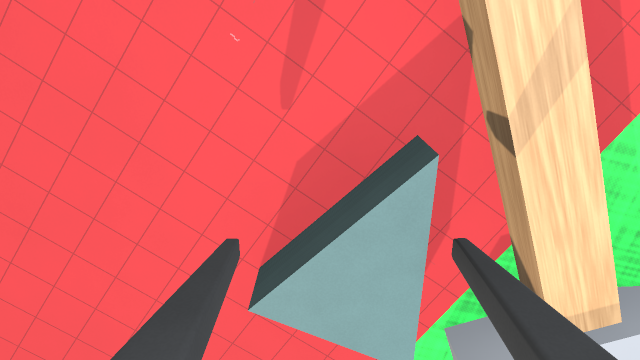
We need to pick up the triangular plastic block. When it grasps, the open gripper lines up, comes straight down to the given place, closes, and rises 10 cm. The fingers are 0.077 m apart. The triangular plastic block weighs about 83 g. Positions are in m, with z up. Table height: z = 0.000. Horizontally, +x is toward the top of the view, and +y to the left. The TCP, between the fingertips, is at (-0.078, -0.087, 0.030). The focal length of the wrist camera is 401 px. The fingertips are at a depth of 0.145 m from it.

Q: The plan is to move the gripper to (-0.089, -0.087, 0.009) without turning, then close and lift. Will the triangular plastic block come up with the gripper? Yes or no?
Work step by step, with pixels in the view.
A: Open fingertips: (251, 246) and (435, 246)
Their height above the table: 0.009 m
Way in: clear.
The fingers overlap it by 0.022 m from their tips.
Width at the pads: 0.052 m
Once gripped, the pads press on it about 25° from head-on.
Weight: about 83 g
Center of mass: (360, 264), 0.007 m horizontally from the middle of where it's gripped
The pads can hold that.
Answer: Yes
